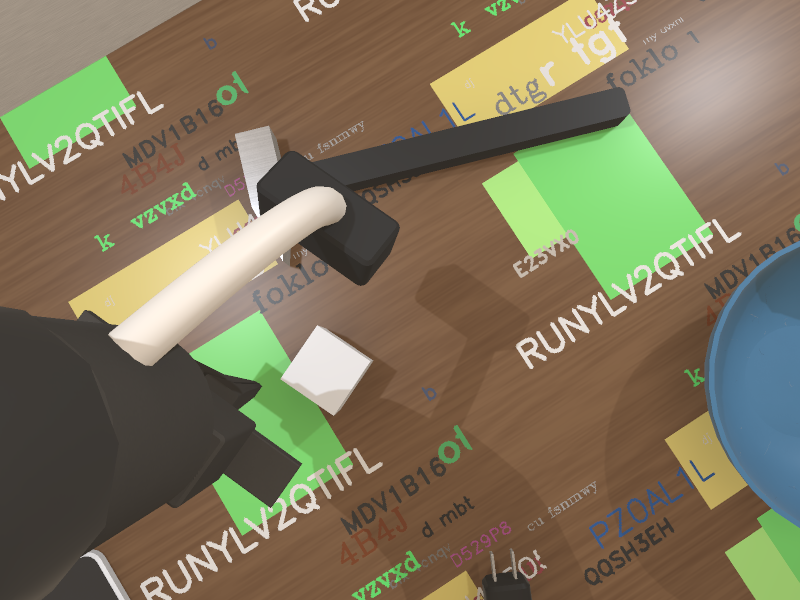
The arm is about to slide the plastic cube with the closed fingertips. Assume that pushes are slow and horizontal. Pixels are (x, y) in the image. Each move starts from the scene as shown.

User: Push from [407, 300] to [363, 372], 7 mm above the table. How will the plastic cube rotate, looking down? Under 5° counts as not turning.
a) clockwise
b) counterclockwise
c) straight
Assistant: a

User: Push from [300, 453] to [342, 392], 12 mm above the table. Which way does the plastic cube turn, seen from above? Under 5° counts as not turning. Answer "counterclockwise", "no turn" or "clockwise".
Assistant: counterclockwise

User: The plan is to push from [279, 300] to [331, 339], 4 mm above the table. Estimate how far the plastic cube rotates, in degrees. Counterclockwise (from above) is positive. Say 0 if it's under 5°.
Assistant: -15
